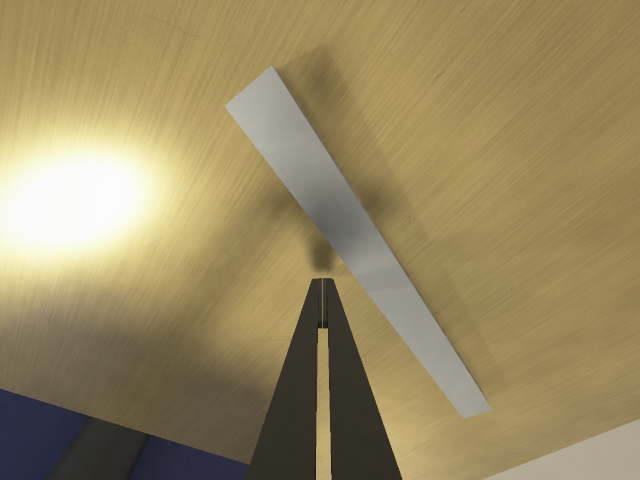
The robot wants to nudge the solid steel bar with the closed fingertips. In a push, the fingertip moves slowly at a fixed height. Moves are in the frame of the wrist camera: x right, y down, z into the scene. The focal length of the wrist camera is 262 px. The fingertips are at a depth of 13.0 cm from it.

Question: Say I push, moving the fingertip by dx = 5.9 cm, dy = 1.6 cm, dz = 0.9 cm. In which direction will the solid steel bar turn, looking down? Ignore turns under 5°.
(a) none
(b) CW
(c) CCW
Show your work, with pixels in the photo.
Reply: The push goes from [322, 281] to [433, 309].
In the photo, it goes mostly right.
The center of mass is at [401, 301].
The push's line passes through the center of mass.
Pushing right, through the center of mass, slides it with almost no turn.
Answer: a

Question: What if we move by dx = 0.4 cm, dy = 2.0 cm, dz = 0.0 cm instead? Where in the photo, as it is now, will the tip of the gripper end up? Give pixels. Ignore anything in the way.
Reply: [330, 322]

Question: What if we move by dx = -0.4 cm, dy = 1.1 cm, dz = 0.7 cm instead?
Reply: [314, 301]

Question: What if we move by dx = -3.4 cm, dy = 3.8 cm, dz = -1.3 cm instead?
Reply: [247, 369]
